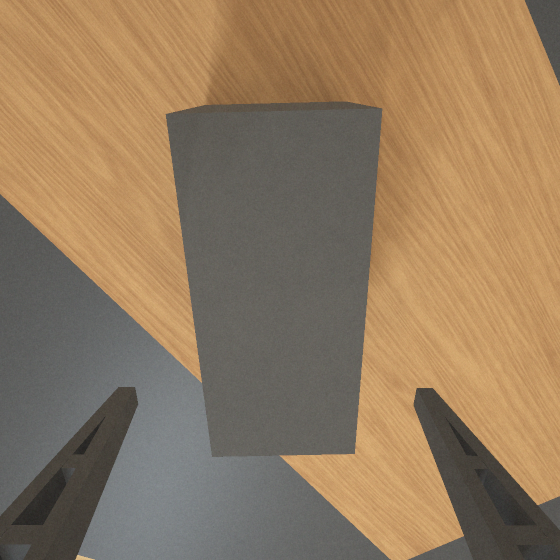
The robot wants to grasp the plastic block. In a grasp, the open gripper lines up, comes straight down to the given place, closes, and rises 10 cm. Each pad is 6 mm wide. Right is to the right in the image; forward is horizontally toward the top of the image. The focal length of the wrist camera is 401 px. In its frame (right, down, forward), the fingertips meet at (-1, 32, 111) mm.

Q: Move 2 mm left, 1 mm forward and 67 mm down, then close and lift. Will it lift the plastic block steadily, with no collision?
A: Yes
